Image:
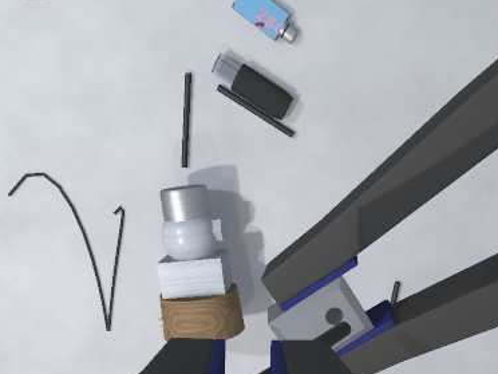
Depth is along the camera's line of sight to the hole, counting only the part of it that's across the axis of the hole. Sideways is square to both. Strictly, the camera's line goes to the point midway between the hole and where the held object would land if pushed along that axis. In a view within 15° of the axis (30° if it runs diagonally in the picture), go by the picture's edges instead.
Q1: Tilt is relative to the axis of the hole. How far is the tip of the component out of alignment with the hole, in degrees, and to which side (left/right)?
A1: 27.7 degrees, right
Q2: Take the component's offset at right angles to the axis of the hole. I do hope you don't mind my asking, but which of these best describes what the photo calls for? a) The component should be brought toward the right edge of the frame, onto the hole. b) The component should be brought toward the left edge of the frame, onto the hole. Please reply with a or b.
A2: b
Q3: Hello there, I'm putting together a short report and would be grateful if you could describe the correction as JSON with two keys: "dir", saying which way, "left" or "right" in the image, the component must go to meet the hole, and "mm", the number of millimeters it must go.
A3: {"dir": "left", "mm": 1.2}
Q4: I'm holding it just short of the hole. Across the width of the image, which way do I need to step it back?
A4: To the left.
